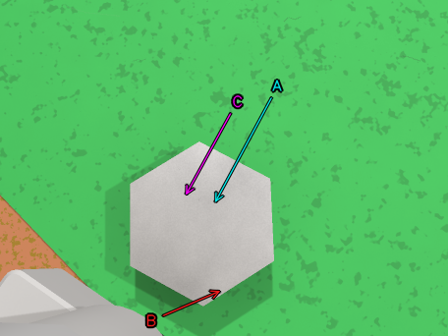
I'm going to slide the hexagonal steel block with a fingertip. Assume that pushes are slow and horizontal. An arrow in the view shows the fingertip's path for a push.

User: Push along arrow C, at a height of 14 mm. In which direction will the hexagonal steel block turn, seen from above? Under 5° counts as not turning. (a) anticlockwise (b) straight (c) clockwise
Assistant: a
